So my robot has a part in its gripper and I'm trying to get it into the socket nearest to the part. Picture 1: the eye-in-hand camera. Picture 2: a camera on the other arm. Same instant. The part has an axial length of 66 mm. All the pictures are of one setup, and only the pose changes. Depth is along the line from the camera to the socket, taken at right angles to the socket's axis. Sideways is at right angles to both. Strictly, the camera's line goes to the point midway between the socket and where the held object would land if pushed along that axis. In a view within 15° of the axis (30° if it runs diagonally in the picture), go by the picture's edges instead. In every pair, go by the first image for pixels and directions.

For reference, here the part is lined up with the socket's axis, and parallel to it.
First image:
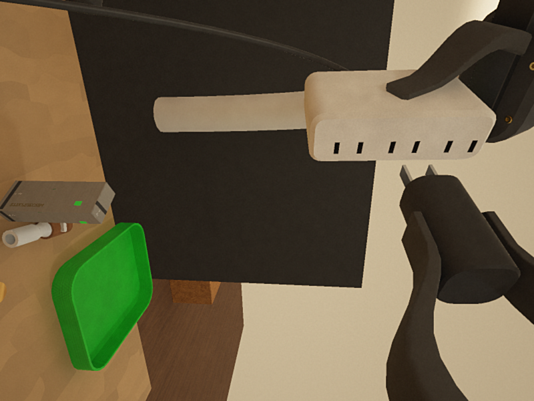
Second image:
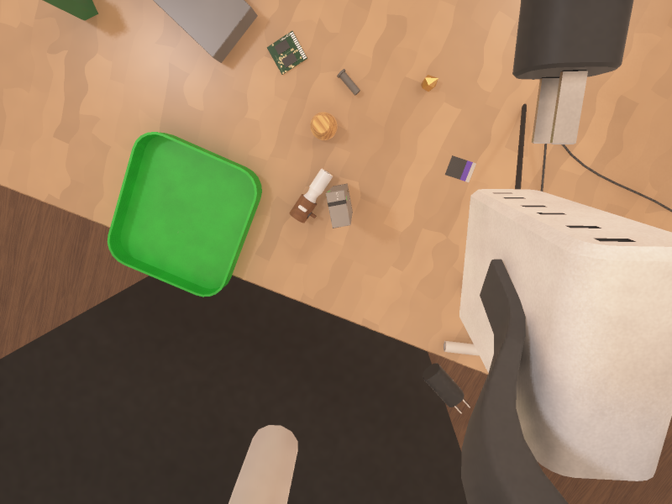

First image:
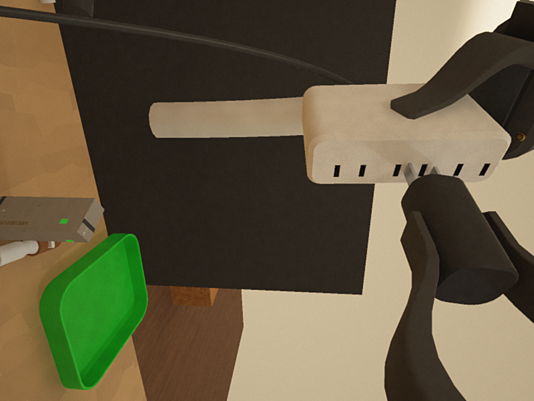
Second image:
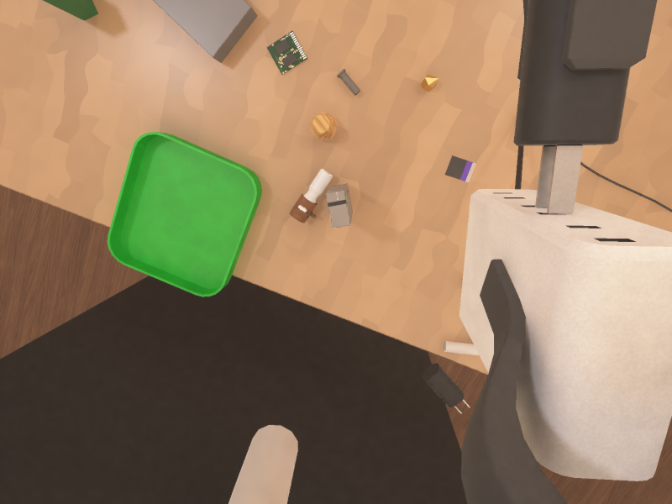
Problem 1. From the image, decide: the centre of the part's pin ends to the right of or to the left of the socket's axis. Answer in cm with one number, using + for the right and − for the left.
0.42
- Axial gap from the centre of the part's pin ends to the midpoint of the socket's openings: 0.05 cm

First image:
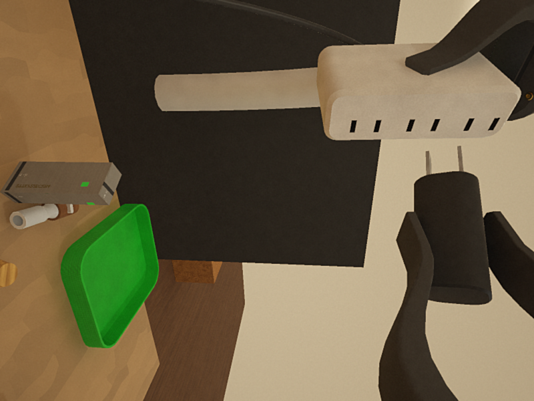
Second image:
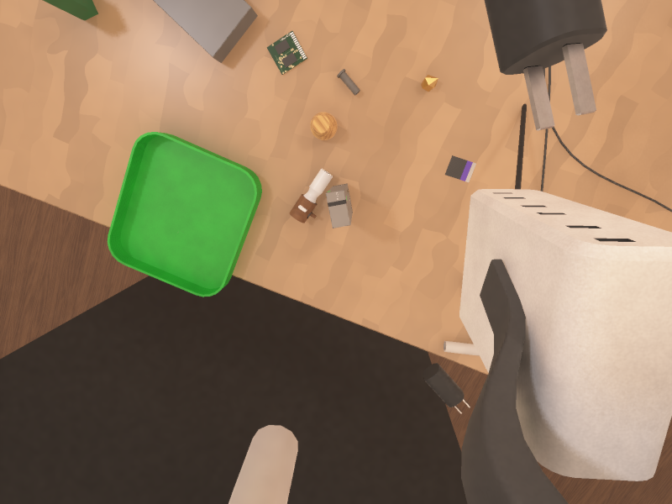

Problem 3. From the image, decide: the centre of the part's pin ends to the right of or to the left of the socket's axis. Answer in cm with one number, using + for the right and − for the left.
0.21

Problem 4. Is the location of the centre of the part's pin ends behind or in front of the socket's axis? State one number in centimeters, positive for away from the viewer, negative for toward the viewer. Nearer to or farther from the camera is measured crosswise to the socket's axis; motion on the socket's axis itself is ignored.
-0.12
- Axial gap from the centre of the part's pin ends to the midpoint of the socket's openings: 2.57 cm

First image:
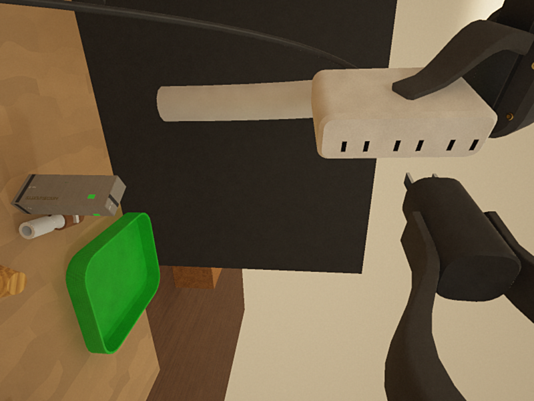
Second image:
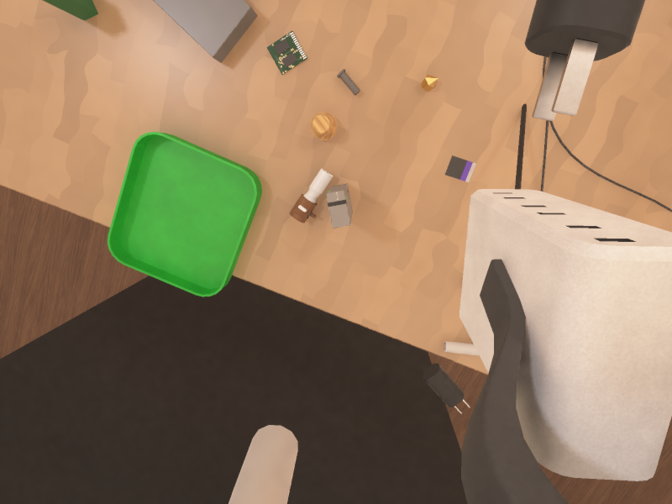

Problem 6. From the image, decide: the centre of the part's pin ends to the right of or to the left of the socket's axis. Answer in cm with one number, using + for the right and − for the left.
-0.19
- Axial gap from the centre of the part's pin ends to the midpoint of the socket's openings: 2.72 cm
